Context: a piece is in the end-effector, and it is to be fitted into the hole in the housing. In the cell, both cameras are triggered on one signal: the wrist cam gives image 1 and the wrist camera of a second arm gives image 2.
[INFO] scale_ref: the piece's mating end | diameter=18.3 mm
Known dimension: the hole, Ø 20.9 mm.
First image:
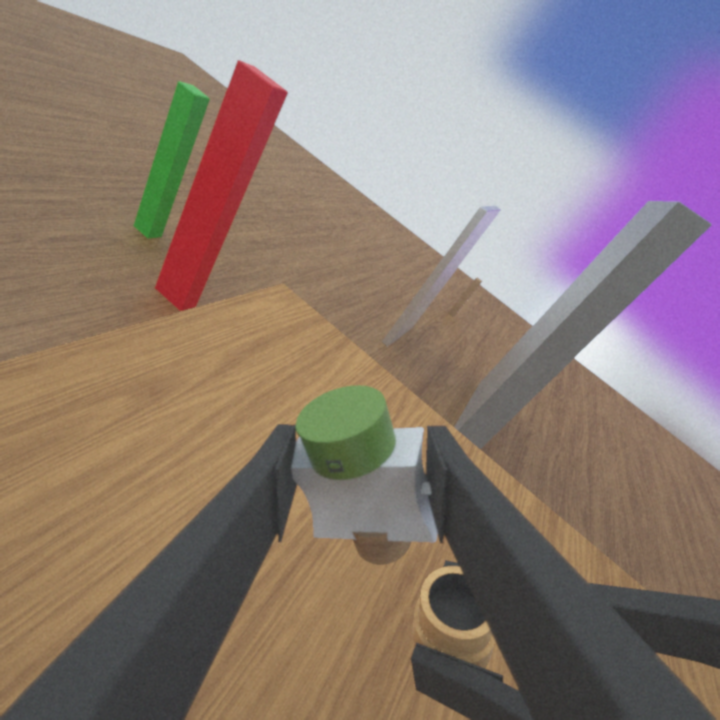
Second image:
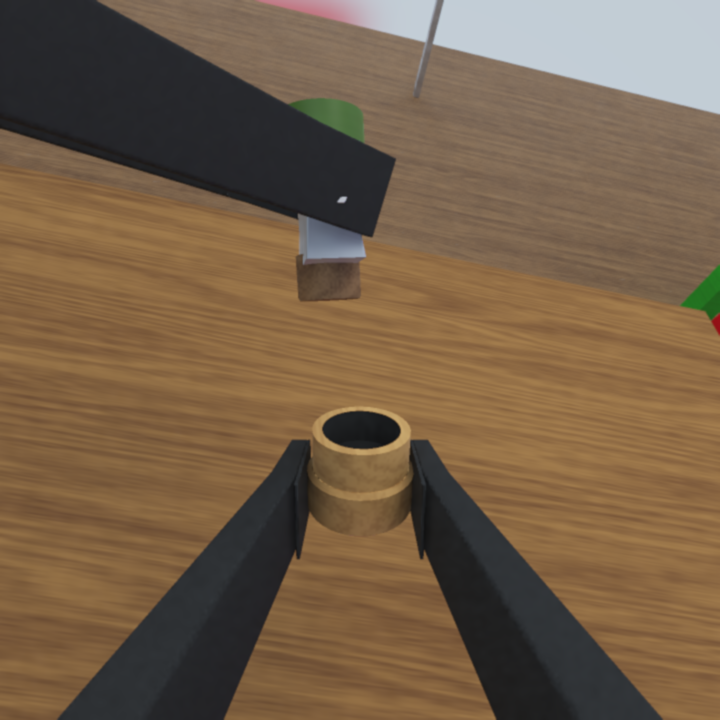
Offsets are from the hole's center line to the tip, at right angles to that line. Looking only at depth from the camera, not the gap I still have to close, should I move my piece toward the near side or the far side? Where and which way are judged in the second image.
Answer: Toward the near side.
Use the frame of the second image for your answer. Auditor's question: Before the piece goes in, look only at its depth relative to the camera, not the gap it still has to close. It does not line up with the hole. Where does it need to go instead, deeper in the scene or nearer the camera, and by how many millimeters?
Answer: Nearer the camera, 24.7 mm
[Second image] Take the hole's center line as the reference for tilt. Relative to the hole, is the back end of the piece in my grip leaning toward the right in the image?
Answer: No
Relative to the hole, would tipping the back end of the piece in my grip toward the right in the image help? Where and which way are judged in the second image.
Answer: Yes
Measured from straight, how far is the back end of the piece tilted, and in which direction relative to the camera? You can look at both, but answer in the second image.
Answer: 15°, away from the camera
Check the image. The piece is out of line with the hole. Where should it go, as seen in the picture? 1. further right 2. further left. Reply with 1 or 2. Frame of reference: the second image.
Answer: 1
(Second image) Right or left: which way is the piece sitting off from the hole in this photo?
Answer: left
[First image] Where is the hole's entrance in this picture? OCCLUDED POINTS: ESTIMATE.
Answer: (458, 600)
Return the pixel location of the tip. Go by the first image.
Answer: (384, 540)
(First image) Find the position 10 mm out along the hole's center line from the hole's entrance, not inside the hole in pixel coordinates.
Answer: (462, 582)
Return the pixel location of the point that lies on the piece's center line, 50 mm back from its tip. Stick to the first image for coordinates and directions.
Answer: (341, 413)
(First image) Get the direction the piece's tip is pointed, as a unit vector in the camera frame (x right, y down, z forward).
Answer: [0.25, 0.85, 0.46]
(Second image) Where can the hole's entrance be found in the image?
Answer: (361, 428)
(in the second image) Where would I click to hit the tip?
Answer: (329, 299)
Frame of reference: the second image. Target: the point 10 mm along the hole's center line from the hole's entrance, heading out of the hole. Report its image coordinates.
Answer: (362, 394)
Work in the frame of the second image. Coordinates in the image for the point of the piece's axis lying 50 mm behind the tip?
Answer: (319, 121)
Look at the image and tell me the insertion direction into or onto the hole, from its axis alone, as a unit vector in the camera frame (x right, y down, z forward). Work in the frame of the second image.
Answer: [-0.02, 0.94, 0.35]
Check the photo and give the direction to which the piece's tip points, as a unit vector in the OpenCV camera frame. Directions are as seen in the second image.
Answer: [0.05, 0.99, 0.10]
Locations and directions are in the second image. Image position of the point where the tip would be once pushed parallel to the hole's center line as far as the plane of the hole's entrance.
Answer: (329, 389)
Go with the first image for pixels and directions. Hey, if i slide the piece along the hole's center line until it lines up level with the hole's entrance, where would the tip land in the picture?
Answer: (381, 595)
